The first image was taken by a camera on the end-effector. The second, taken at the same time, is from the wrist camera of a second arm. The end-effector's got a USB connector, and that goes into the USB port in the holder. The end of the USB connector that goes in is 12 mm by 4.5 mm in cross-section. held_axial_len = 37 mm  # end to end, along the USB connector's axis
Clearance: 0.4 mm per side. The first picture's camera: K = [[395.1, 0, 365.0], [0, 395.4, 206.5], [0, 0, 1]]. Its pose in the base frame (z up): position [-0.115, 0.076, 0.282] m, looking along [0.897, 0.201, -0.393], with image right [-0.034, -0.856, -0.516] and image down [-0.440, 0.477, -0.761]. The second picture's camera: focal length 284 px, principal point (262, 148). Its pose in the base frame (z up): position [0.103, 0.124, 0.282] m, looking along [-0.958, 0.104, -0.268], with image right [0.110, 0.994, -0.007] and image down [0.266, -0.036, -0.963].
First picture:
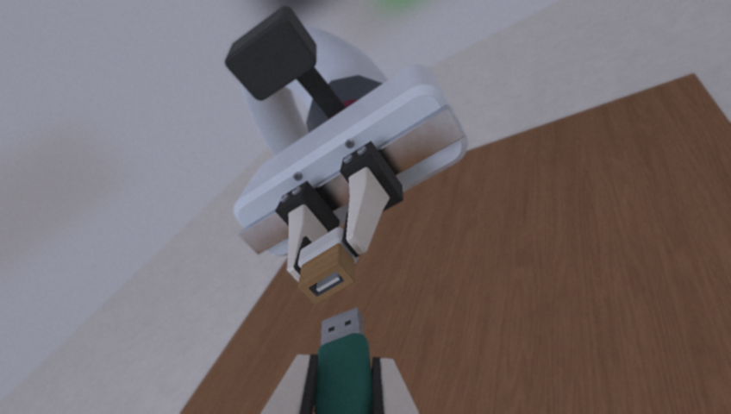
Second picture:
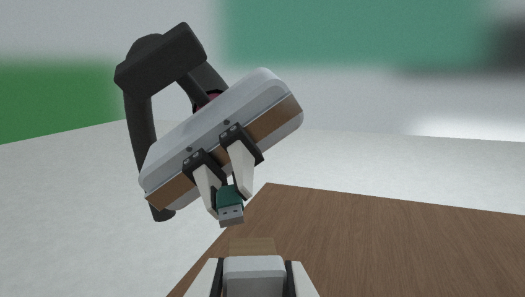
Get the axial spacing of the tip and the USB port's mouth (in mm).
22.6 mm

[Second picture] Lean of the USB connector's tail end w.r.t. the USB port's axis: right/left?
Left

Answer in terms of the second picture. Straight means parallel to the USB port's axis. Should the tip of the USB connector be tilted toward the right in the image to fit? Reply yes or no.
no

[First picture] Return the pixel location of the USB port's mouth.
(326, 284)

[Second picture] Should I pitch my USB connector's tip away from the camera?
No.

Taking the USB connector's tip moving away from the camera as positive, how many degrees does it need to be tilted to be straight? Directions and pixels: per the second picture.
-2°

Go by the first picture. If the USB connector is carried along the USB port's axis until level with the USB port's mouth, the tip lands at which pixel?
(343, 274)

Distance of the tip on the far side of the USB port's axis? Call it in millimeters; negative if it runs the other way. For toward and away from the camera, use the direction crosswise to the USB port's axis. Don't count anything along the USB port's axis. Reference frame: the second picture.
-0.5

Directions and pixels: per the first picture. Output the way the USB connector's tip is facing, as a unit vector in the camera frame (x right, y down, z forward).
[-0.06, -0.39, 0.92]

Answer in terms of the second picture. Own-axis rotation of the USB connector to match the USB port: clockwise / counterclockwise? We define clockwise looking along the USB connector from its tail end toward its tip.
Counterclockwise

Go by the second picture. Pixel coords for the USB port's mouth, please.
(250, 248)

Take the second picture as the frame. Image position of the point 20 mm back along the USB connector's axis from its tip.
(229, 202)

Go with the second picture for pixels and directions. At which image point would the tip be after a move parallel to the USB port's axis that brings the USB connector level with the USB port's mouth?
(232, 249)

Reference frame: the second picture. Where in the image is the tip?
(231, 222)

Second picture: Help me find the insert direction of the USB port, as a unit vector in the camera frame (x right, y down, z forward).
[0.11, 0.25, -0.96]

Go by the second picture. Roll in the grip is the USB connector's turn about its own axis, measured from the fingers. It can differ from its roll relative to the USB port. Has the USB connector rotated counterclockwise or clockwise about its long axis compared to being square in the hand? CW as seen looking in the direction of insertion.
Counterclockwise

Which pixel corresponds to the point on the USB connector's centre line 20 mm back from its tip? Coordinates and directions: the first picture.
(343, 368)

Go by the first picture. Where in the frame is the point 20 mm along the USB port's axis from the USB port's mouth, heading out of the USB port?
(323, 323)

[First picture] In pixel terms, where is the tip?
(342, 318)

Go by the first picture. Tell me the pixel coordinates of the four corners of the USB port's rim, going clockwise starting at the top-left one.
(307, 287), (336, 271), (344, 280), (316, 297)

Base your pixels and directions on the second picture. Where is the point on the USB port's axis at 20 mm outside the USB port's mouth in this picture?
(247, 224)

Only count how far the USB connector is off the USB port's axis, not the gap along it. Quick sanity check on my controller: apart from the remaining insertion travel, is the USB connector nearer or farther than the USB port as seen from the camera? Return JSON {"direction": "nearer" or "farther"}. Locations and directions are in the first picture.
{"direction": "nearer"}
